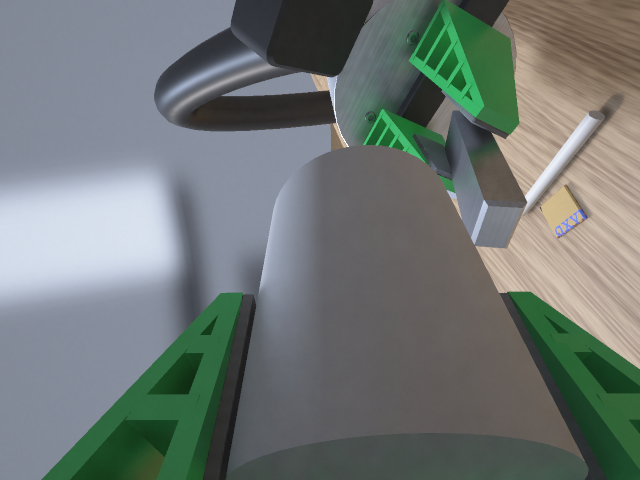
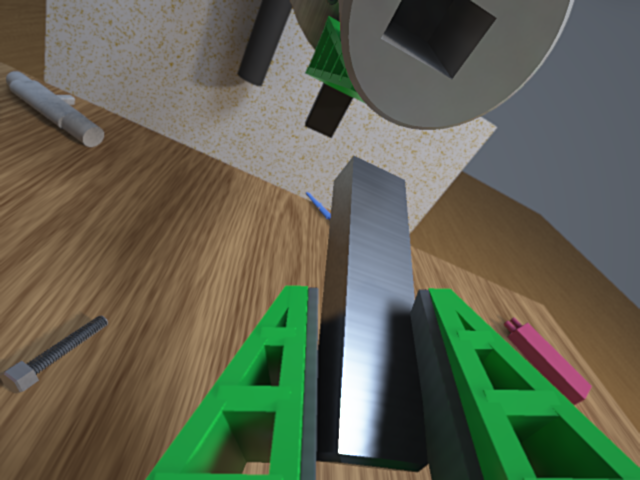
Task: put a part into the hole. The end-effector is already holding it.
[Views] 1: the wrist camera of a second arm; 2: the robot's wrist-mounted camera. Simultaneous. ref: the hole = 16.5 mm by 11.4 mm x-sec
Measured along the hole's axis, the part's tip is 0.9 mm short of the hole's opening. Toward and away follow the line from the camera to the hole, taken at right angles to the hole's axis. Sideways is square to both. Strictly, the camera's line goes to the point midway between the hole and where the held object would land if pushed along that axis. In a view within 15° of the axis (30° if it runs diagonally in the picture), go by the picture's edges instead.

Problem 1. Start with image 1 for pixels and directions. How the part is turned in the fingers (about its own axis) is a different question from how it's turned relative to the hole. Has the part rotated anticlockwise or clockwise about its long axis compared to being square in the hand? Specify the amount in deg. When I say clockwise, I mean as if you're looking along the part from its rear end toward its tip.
26° clockwise
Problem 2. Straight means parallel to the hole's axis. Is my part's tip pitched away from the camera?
No.
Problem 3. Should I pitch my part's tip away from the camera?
Yes.
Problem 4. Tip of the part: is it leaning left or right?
Left.
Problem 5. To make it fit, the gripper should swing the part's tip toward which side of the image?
Right
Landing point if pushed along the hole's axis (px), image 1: x=498, y=230
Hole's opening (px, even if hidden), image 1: x=365, y=213
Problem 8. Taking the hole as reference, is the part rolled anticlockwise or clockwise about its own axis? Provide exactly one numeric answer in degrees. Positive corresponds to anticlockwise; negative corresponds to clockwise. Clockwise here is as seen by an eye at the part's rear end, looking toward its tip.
-2
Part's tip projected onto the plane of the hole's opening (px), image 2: x=368, y=175
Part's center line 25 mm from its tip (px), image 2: x=368, y=264
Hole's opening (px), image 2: x=437, y=28
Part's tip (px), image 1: x=496, y=228
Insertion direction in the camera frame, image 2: [0.03, -0.72, 0.70]
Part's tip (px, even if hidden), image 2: x=368, y=177
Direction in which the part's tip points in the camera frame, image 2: [0.09, -0.81, 0.57]
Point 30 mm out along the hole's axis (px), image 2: x=494, y=99
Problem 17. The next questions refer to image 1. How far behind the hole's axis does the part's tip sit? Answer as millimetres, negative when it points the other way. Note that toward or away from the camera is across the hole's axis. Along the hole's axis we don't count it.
19.9
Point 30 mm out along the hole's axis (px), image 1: x=355, y=152
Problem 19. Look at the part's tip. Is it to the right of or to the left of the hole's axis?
Right
